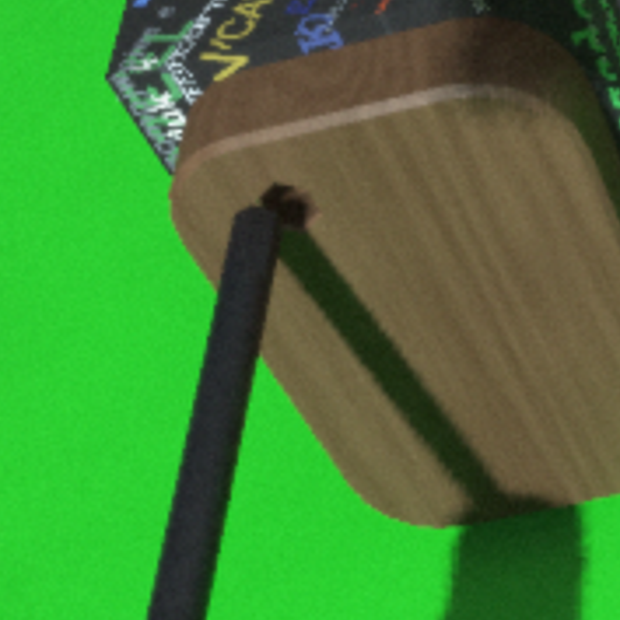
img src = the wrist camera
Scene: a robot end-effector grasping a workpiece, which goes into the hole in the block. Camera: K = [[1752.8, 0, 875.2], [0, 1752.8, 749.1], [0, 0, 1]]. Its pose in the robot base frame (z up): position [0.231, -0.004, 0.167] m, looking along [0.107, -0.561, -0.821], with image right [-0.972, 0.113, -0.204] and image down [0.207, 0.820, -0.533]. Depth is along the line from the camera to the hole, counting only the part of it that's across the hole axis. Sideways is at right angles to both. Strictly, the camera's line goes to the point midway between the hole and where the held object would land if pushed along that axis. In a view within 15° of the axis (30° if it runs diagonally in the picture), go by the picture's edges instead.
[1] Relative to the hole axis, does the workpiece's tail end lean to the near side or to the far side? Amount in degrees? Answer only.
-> far side, 2.0°
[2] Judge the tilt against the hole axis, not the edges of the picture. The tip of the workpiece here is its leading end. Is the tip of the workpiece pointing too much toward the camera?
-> Yes
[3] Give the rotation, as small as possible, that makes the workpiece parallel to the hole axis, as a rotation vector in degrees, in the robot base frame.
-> [1, 0, 2]
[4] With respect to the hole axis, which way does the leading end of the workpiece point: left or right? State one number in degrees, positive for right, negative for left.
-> 1.0
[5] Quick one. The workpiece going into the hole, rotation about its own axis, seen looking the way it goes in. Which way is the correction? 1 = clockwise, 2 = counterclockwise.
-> 2
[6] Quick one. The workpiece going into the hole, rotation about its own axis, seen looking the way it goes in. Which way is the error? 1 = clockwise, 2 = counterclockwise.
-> 1
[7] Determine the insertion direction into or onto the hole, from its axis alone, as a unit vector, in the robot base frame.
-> [-0.04, -1.00, 0.00]
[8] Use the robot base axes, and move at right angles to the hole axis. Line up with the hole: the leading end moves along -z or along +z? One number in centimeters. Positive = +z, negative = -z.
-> -0.1
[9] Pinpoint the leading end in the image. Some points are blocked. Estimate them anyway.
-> (259, 221)
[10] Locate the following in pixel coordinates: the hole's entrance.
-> (289, 208)
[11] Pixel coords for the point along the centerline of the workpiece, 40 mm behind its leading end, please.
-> (198, 511)
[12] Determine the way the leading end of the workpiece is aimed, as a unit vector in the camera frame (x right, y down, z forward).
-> [-0.05, -0.84, 0.54]
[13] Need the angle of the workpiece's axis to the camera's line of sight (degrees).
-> 42.9°
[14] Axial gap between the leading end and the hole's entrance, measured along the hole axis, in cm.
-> 0.3 cm
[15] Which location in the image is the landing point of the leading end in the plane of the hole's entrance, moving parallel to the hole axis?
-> (262, 205)
